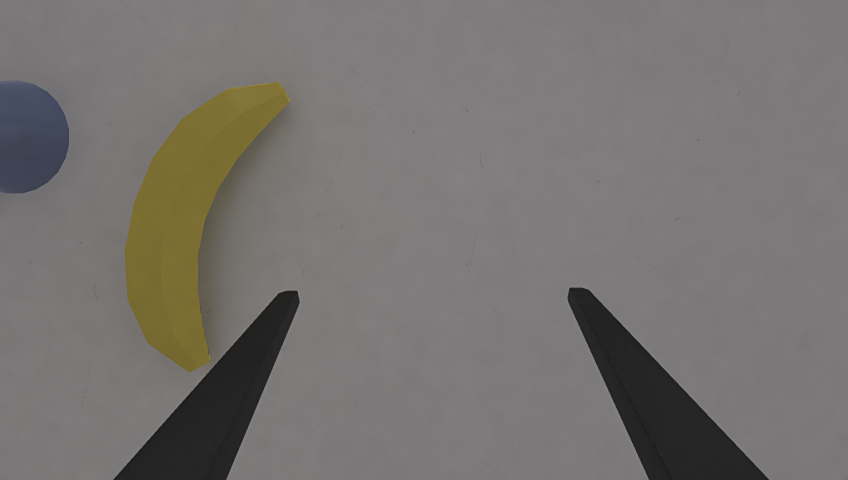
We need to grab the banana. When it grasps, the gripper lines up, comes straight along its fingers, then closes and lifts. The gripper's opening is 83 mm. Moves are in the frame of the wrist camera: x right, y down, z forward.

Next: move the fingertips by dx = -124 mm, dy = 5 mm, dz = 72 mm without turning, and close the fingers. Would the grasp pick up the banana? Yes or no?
Yes

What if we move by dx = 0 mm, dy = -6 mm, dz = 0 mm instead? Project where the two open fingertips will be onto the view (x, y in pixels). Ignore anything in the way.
(298, 276) and (568, 272)

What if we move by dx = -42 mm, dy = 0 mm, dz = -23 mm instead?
(103, 309) and (433, 305)

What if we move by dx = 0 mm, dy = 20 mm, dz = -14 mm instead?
(282, 374) and (586, 372)

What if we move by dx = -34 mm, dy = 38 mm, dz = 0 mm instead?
(188, 417) and (456, 416)

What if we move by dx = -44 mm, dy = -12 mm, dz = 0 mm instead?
(156, 258) and (423, 255)

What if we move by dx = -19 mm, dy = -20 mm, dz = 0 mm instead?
(236, 231) and (504, 227)

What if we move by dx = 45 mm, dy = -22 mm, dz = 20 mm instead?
(442, 228) and (674, 224)
